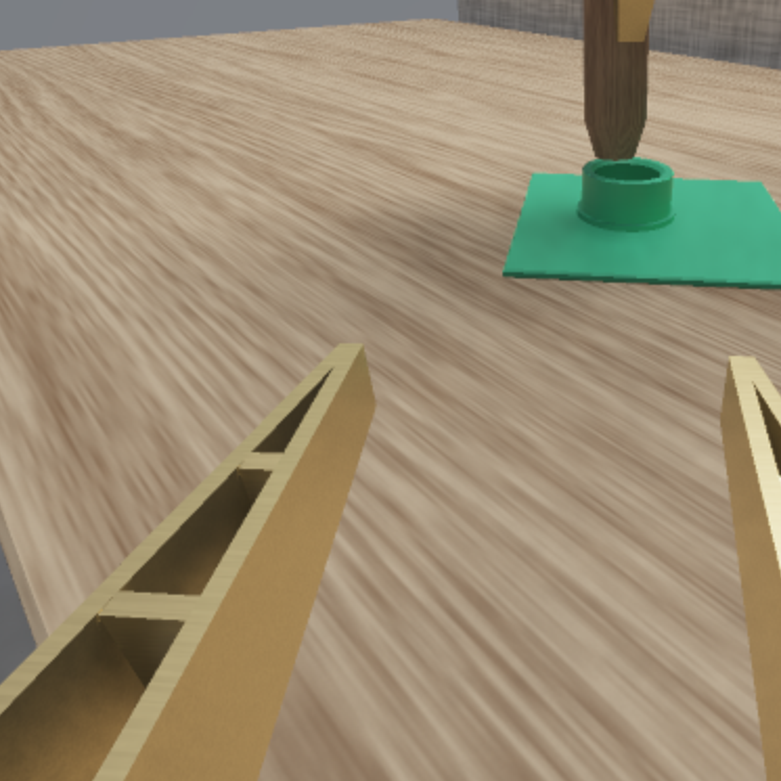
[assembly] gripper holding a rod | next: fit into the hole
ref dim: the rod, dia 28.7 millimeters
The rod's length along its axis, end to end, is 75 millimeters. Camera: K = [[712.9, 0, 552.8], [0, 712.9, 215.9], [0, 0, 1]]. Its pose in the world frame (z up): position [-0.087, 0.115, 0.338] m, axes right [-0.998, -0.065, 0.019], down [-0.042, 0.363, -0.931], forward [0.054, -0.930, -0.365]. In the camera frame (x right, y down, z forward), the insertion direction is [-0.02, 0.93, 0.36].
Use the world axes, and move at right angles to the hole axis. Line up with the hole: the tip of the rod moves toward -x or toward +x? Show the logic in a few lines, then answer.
Move to the right ≈ 6.4 mm, along [-1.00, 0.04, 0.00]
Move further from the camera ≈ -2.6 mm, along [-0.04, -1.00, 0.00]
x: 6.4 × -1.0 + -2.6 × -0.04 = -6.3 mm
Final answer: -x
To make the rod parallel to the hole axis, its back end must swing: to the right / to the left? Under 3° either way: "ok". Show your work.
Tip at (614, 156)
30 mm back along its center line: (615, 91)
If it were straight, that would be at (618, 91)
The difference has a component of 2.7 px to the left
At about 2.23 px/mm, that's 2.7 / 2.23 = 1.2 mm
Its back end leans asin(1.2 / 30) = 2° that way, so its tip points to the right
Final answer: ok
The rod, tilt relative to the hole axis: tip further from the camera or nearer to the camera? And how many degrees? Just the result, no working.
3° nearer
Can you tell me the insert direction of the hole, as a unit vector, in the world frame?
[0.00, 0.00, -1.00]
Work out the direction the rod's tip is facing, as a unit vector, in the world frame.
[-0.04, 0.06, -1.00]
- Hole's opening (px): (627, 169)
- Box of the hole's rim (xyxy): [595, 159, 661, 179]
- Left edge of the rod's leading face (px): (594, 155)
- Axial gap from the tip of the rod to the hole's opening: 5.2 mm
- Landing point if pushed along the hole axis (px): (614, 166)
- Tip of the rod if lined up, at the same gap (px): (628, 158)
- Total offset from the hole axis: 6.9 mm
